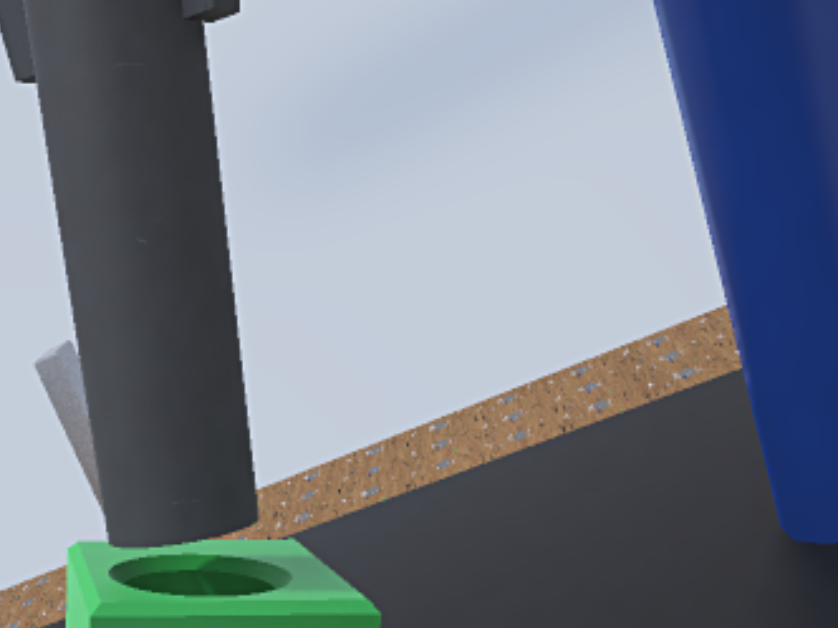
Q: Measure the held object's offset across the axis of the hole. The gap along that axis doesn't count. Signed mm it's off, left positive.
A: 2.6 mm

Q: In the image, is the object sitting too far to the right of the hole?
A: No

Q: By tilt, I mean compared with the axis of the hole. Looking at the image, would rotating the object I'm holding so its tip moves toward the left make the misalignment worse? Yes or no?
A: No

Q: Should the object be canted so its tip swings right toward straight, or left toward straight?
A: Left
